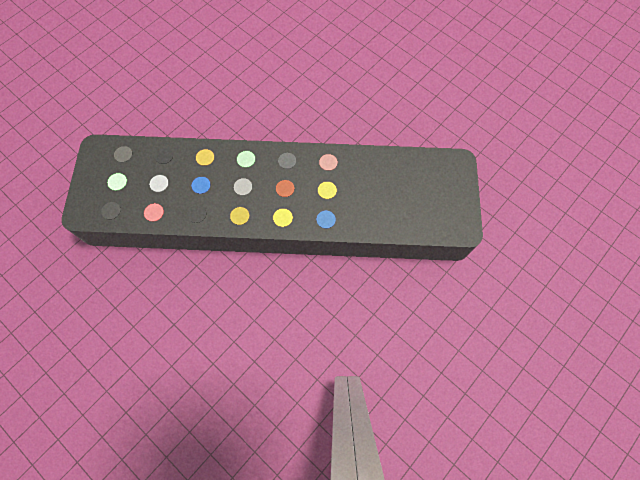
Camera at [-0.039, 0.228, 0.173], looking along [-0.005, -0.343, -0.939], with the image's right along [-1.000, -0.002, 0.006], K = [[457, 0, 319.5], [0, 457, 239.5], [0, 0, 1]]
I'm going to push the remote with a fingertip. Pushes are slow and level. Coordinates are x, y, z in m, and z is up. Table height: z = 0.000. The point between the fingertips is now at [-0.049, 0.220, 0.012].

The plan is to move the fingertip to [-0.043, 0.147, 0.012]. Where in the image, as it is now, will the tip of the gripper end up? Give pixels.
[329, 189]

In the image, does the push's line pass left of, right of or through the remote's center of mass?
Right of it

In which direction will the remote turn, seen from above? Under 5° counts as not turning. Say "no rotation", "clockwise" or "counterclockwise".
counterclockwise
